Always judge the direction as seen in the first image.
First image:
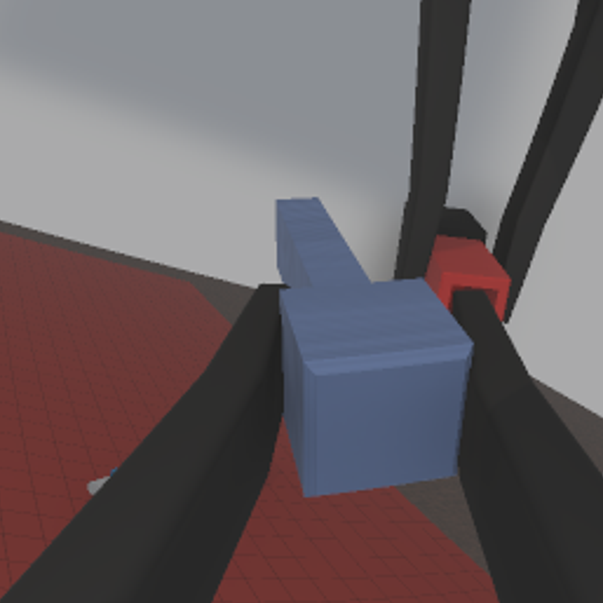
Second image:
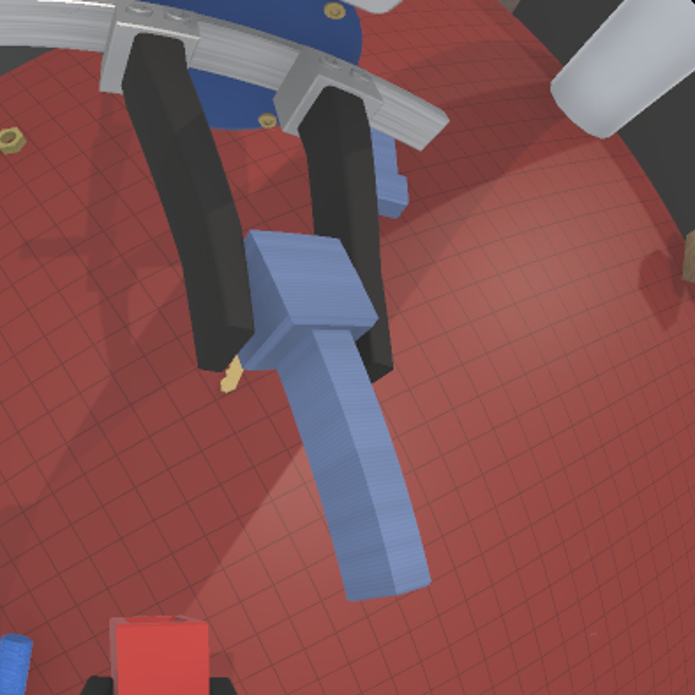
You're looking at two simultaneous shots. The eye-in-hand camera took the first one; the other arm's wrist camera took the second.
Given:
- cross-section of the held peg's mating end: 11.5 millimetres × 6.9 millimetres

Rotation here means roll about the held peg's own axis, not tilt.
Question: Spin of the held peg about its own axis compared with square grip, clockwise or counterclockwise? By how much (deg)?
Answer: 0°
